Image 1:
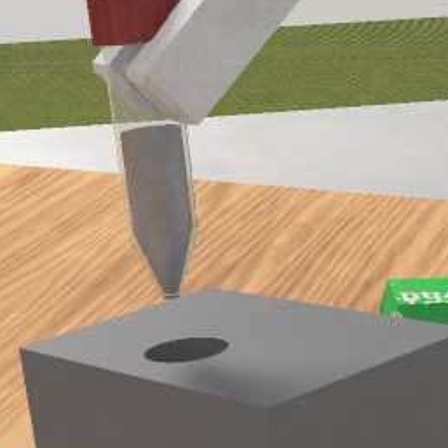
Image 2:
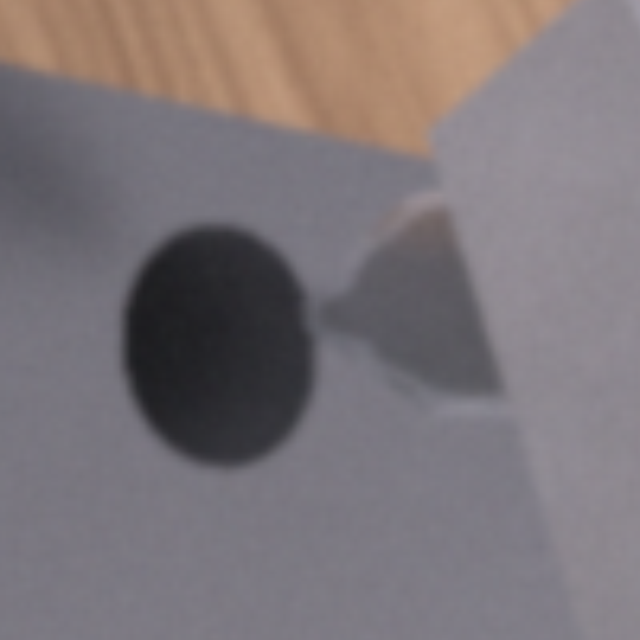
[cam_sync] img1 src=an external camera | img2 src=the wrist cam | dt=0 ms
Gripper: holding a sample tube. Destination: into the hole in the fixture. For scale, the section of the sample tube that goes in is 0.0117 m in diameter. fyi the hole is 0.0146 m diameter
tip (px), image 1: (171, 296)
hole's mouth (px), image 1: (186, 349)
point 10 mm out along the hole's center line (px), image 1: (178, 291)
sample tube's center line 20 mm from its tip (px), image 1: (156, 175)
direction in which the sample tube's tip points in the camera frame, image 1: [0.11, 0.92, 0.38]
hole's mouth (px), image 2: (221, 344)
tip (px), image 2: (323, 312)
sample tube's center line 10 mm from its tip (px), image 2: (439, 302)
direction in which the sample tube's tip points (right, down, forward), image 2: [-0.49, 0.21, 0.84]
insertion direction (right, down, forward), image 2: [-0.50, 0.21, 0.84]
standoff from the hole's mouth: 9.5 mm
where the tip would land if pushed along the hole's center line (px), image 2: (227, 321)
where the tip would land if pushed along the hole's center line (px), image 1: (178, 351)
